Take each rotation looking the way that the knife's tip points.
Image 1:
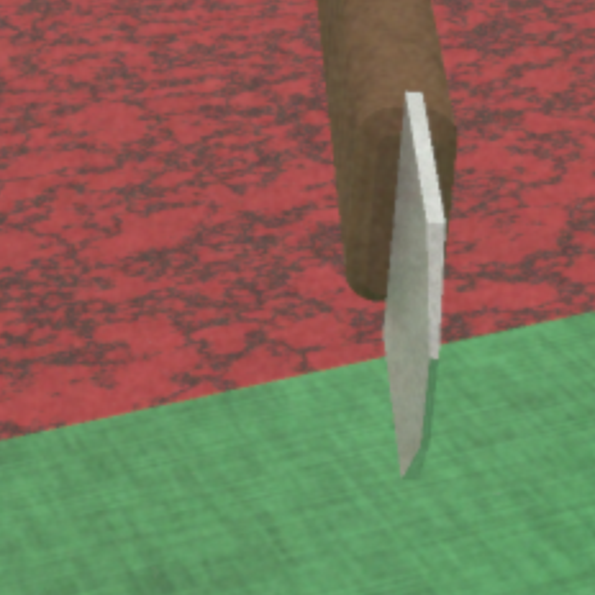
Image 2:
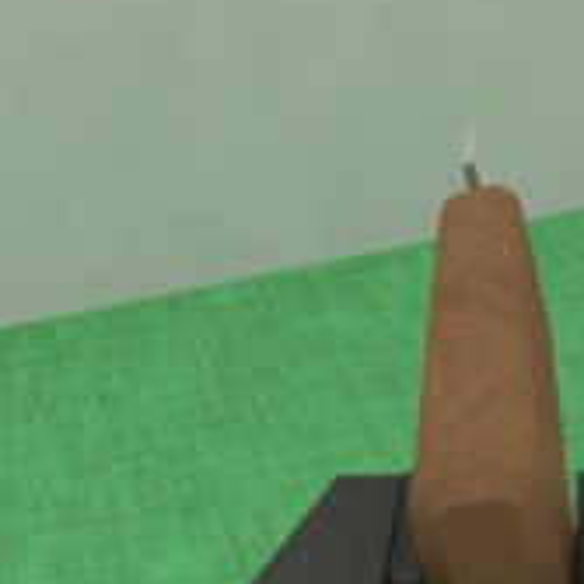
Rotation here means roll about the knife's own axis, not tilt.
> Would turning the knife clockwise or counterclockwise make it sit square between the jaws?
clockwise

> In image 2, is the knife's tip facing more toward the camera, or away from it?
away

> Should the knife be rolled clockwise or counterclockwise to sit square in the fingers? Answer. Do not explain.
clockwise
